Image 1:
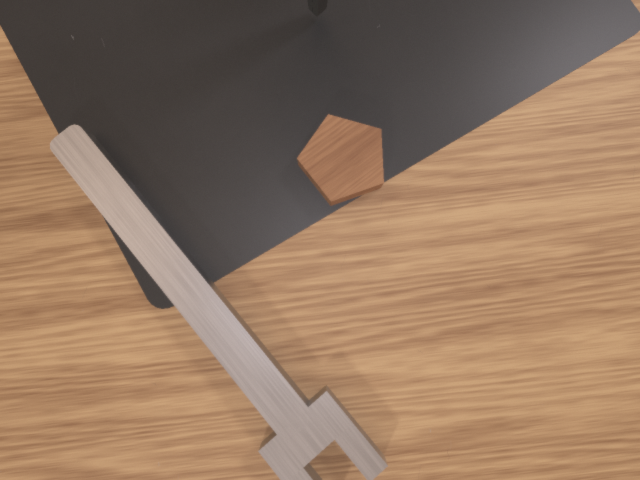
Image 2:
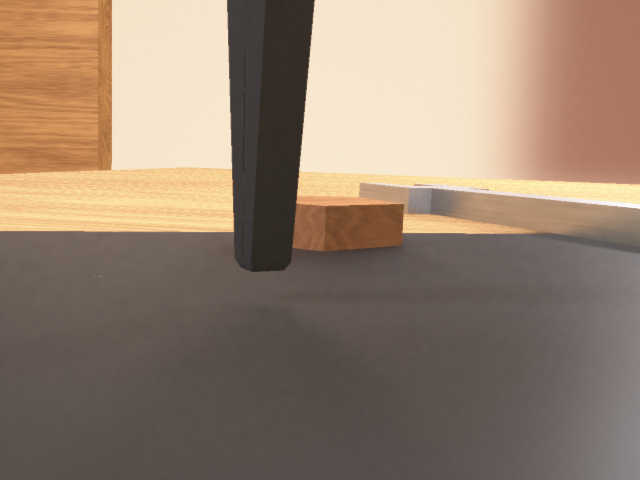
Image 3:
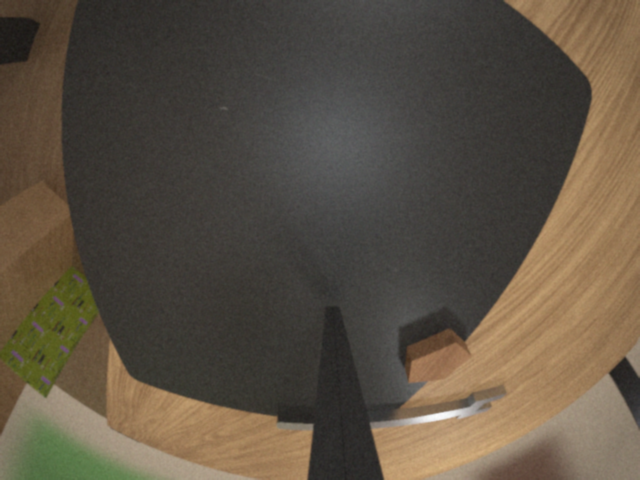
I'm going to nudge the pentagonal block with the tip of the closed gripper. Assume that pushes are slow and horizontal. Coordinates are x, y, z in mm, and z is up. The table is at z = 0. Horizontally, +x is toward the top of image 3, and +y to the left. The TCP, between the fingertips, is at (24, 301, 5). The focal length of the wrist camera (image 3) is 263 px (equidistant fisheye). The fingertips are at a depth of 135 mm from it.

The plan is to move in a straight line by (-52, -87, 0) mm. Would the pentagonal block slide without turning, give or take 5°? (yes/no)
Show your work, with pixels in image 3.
The push goes from (332, 310) to (449, 351).
In image 3, it goes mostly right.
The center of mass is at (436, 358).
The push's line passes above the center of mass.
Pushing right, above the center of mass, turns it clockwise.
Answer: no

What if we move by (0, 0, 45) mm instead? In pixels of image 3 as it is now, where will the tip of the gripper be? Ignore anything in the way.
(337, 386)
